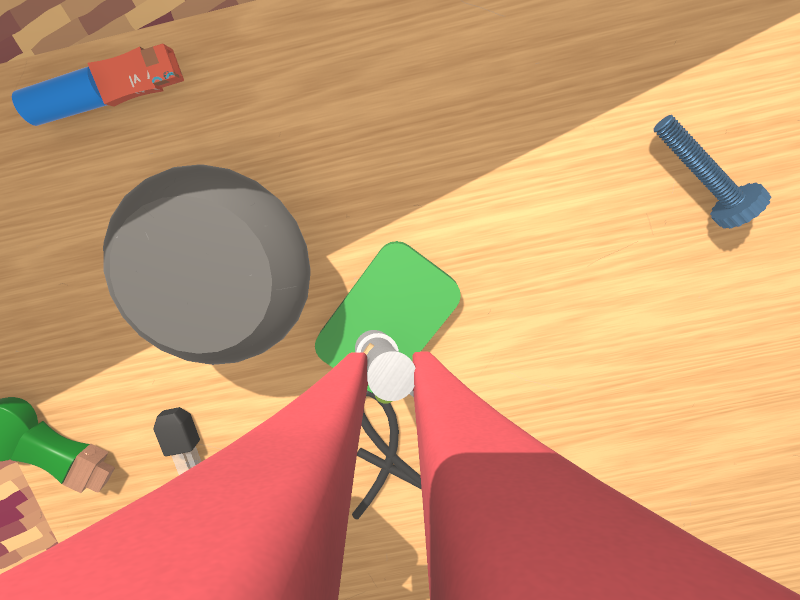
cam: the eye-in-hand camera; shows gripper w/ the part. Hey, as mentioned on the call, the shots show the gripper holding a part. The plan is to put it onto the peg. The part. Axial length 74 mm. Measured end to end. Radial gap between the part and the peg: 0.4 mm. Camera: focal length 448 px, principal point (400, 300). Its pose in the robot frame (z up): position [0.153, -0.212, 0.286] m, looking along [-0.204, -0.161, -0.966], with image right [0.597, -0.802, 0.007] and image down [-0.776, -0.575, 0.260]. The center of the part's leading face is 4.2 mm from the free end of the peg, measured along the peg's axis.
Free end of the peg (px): (385, 393)
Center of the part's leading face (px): (373, 348)
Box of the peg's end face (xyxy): [374, 383, 396, 403]
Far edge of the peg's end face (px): (384, 403)
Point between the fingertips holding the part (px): (390, 368)
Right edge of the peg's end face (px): (396, 394)
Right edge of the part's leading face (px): (392, 349)
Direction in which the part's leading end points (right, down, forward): [-0.12, 0.01, 0.99]

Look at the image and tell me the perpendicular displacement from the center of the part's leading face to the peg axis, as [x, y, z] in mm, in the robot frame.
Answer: [-15.3, -17.2, 0.0]

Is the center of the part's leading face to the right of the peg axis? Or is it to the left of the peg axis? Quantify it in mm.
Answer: 6.7 mm left

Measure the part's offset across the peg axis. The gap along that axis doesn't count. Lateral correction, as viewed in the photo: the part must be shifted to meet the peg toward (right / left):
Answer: Right

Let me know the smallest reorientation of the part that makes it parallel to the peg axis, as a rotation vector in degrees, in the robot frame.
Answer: [4, -17, 0]

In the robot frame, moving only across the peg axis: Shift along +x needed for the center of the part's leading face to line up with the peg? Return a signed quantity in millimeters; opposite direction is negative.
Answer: -15.3

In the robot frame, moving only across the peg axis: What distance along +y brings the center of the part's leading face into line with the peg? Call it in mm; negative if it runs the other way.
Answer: -17.2

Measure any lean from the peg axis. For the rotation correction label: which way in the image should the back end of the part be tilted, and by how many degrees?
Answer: Left, 5°

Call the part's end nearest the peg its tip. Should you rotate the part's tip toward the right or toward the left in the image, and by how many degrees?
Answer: Toward the right, 5°

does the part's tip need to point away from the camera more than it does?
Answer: no

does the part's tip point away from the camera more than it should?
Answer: yes

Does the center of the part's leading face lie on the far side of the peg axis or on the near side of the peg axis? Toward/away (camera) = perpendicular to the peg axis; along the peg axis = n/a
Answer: Near side

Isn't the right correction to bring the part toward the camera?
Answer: No
